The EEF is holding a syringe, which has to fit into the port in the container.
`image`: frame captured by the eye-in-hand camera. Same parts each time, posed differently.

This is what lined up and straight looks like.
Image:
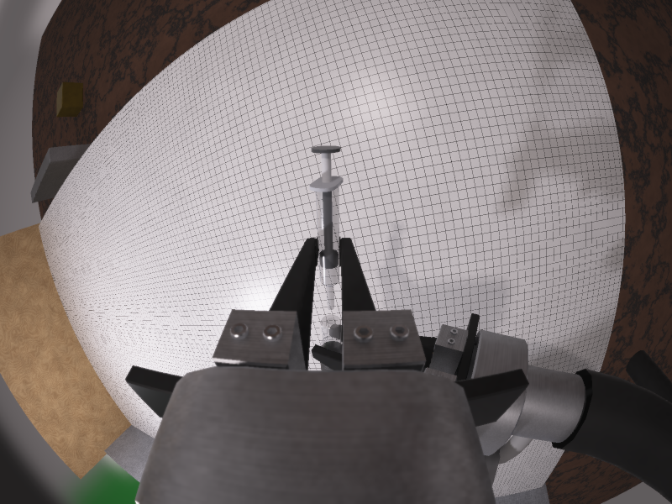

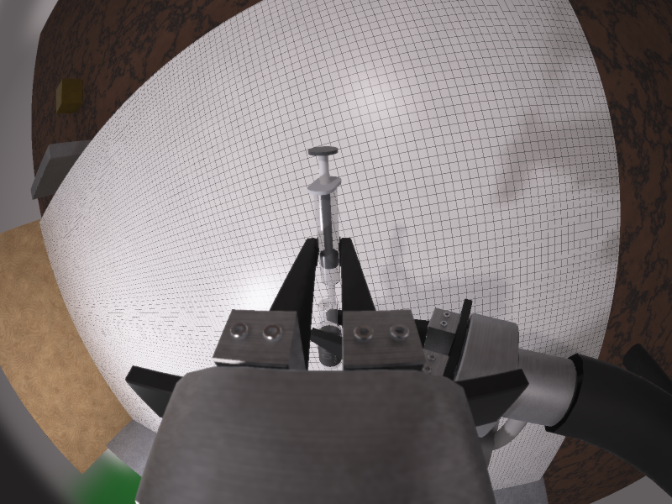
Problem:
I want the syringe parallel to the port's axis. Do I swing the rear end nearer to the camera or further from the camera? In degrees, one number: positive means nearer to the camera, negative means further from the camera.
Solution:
-2

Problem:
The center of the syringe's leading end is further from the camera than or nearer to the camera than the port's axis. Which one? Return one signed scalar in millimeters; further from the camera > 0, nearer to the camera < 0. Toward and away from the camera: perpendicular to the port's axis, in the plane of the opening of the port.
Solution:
-9.1

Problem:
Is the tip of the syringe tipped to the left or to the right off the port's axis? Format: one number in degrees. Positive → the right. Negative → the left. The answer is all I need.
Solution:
1
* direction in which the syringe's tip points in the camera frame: [0.04, 0.83, 0.55]
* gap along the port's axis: 7.0 mm

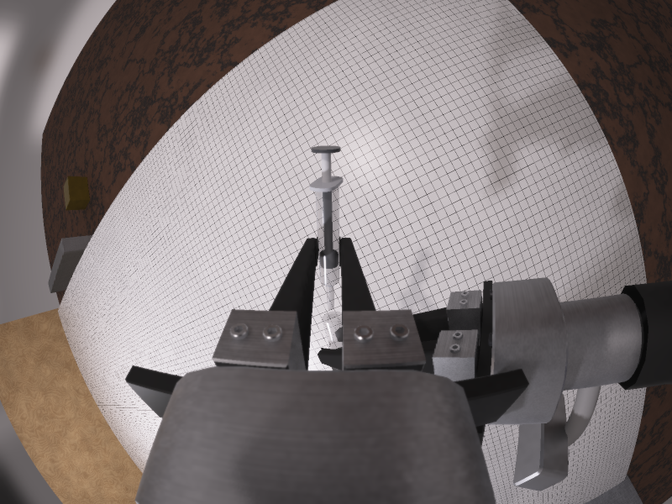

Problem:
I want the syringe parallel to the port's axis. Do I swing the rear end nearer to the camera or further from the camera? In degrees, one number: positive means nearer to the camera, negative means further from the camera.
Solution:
-16

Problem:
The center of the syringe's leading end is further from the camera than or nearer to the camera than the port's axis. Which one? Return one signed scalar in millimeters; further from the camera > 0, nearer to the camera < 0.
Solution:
5.6

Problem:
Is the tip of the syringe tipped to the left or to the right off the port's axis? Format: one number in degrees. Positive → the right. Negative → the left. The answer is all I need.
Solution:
-10
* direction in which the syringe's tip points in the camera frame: [0.01, 0.86, 0.51]
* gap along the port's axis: 2.3 mm

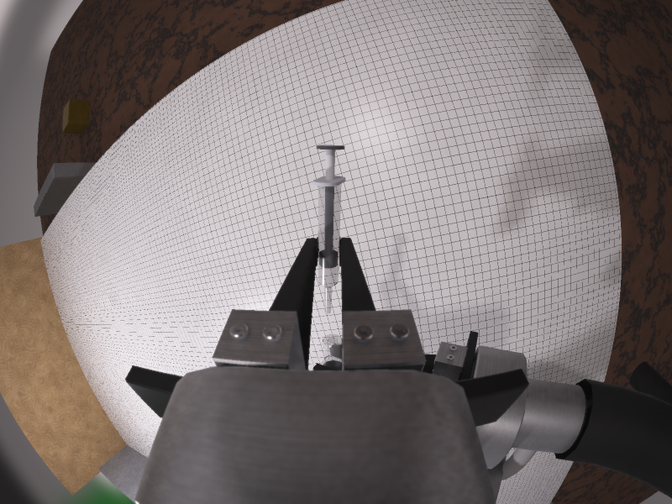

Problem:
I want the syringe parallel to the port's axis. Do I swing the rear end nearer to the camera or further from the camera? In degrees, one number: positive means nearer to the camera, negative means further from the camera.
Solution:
0

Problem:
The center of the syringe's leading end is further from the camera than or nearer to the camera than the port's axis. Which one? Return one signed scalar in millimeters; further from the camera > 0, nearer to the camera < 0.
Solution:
-0.6

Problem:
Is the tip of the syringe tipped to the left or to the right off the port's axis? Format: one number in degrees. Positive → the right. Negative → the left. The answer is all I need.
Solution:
-2
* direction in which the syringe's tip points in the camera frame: [-0.03, 0.91, 0.42]
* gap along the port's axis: 22.2 mm

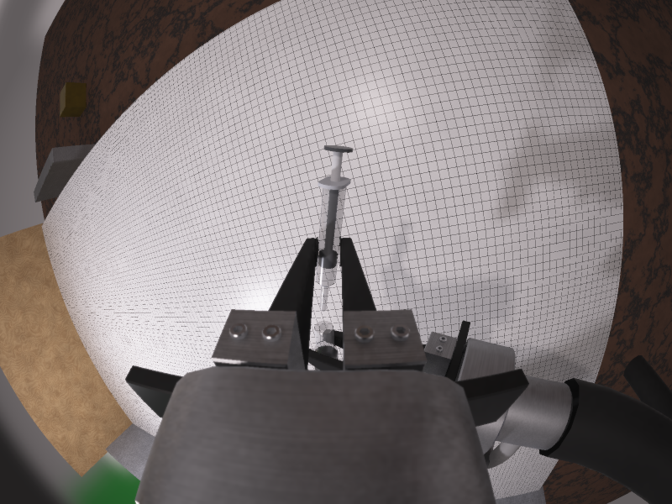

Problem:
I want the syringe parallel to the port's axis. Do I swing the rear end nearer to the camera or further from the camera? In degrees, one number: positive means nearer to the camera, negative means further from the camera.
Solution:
2

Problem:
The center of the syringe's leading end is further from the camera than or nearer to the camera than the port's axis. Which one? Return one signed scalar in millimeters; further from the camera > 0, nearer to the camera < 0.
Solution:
-3.4

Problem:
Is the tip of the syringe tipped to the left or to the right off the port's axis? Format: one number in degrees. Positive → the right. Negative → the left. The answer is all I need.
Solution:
-6
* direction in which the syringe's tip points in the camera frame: [-0.10, 0.88, 0.47]
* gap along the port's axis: 17.9 mm

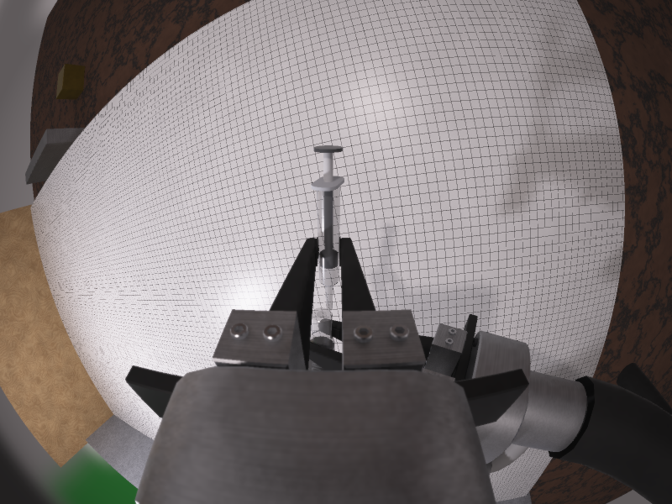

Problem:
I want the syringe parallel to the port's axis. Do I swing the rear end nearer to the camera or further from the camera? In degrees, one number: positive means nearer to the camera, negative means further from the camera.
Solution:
1

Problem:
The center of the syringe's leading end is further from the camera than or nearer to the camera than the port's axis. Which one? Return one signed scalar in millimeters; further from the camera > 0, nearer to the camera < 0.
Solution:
4.7

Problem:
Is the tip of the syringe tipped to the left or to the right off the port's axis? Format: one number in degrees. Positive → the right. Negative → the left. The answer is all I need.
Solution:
2
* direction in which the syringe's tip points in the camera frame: [-0.01, 0.87, 0.50]
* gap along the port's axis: 0.2 mm

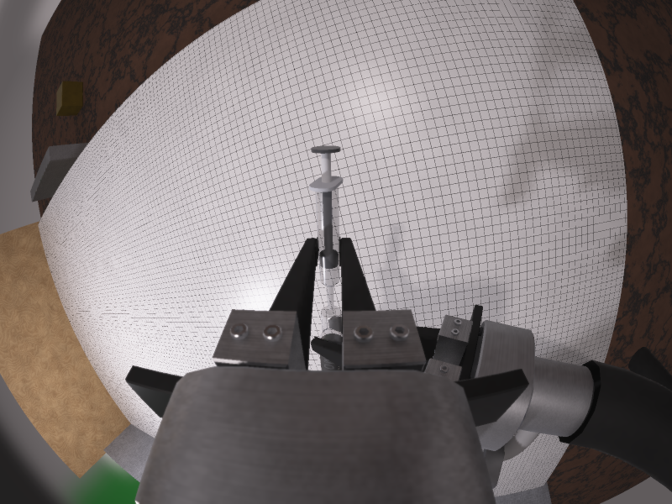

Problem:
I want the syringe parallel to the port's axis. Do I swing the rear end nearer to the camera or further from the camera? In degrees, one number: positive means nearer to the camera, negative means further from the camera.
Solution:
0

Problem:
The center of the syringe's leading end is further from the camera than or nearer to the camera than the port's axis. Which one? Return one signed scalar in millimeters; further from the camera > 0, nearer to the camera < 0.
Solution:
0.0

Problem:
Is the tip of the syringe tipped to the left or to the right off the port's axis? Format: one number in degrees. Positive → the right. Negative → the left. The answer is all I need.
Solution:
0
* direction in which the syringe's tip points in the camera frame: [0.02, 0.86, 0.51]
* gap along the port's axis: 2.9 mm

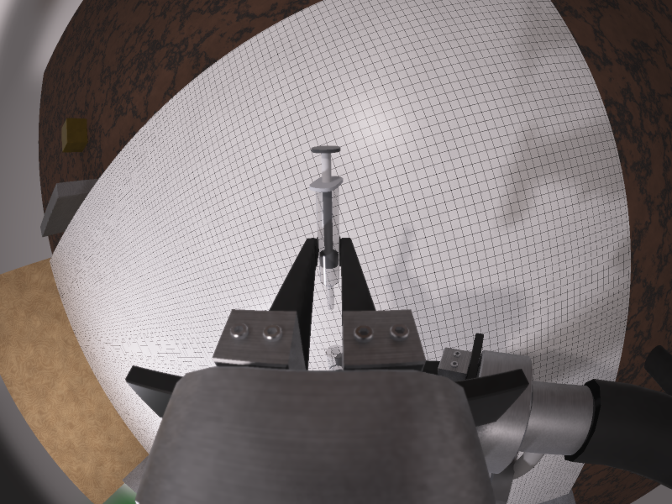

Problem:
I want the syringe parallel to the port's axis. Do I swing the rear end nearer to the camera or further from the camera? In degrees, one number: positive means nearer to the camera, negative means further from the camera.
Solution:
-5

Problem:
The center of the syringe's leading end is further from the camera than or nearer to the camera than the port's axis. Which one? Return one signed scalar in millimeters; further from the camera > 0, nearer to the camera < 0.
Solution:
7.7

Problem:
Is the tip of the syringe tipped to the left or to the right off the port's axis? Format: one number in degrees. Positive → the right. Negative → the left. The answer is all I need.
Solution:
-4
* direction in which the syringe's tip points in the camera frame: [0.01, 0.86, 0.51]
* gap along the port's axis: 27.9 mm
